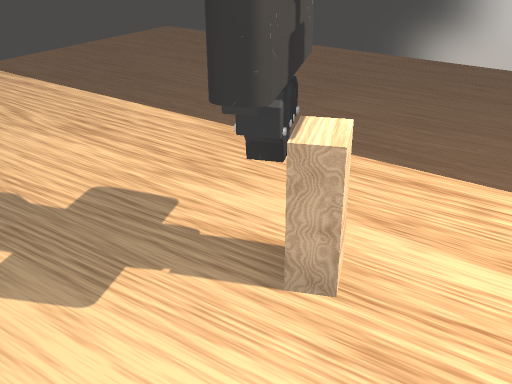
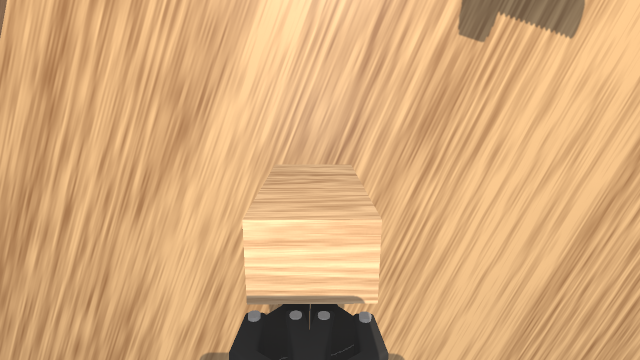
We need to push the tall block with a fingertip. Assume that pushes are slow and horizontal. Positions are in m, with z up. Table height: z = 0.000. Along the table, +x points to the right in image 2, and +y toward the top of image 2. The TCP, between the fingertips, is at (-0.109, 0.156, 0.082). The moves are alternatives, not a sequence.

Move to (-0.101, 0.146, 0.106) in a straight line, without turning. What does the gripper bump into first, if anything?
Nothing

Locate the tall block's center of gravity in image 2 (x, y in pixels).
(312, 215)

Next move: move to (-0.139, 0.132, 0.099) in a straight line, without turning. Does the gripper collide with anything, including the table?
No.
